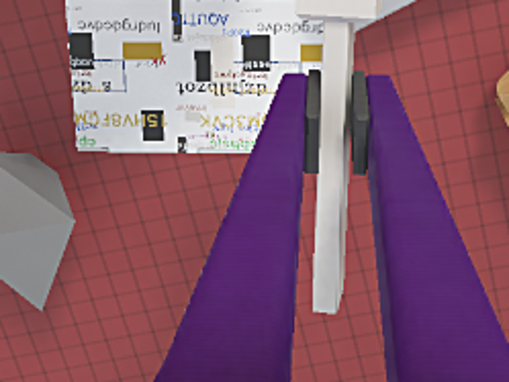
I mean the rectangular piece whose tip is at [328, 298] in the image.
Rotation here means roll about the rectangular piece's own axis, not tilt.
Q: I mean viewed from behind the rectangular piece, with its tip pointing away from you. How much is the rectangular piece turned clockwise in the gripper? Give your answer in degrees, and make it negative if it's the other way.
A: 9.1

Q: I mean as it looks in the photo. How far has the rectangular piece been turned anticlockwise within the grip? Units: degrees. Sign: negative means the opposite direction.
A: -9.1

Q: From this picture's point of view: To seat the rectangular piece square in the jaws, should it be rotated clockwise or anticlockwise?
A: Anticlockwise

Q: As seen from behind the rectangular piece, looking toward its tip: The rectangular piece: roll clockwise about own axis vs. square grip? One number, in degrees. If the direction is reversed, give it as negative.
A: 9.1
